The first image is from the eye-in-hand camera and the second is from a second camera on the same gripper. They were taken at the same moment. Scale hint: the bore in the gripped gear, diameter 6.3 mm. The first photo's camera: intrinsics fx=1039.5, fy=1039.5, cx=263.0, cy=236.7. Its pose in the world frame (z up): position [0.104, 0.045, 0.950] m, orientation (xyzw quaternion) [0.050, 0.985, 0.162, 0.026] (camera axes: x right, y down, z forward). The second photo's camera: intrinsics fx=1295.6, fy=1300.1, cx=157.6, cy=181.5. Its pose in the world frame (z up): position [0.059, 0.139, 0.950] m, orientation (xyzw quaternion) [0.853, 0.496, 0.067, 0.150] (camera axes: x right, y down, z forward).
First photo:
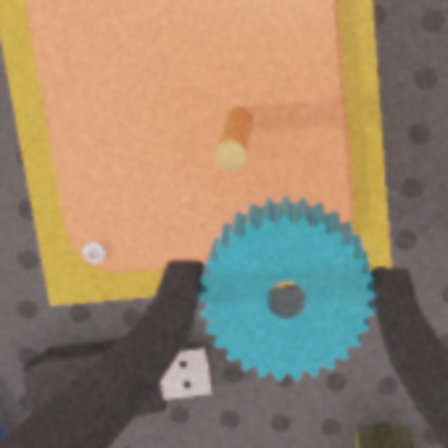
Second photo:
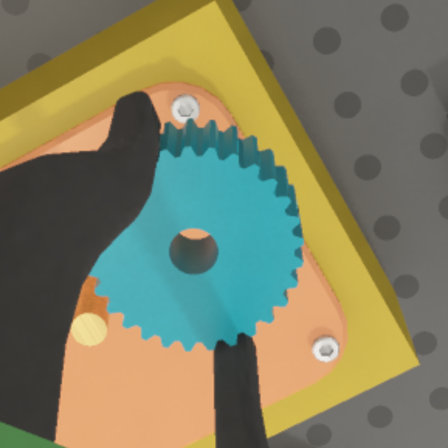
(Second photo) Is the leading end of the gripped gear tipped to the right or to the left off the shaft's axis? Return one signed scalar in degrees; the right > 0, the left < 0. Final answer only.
1

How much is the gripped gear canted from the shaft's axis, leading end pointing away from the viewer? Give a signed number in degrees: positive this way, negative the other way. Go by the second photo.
0

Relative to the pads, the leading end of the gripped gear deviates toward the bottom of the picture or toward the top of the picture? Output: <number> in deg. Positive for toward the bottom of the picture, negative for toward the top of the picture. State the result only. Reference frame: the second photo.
0

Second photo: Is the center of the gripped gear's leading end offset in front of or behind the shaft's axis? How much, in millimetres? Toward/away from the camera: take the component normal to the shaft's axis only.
in front, 19 mm

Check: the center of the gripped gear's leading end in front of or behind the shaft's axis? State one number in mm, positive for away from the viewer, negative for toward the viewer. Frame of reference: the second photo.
-19

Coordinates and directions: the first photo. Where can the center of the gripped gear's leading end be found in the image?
(287, 274)

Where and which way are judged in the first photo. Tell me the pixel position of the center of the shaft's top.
(230, 155)

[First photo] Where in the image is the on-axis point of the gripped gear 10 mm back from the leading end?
(286, 295)

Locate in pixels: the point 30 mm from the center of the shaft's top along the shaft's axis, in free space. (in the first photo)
(215, 209)

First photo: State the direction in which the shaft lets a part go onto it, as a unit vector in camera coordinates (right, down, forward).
[0.03, -0.32, 0.95]

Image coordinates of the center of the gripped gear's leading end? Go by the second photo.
(195, 217)

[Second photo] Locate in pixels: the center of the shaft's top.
(89, 329)

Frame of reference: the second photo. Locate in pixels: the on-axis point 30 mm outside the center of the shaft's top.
(67, 437)

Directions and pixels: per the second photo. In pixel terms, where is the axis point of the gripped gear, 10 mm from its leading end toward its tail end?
(194, 244)

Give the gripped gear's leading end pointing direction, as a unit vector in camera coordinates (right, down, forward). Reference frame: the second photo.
[0.05, -0.33, 0.94]

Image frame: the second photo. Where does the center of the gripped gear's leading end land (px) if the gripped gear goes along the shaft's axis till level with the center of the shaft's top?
(195, 216)

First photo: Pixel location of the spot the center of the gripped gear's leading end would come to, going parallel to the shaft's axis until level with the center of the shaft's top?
(287, 273)
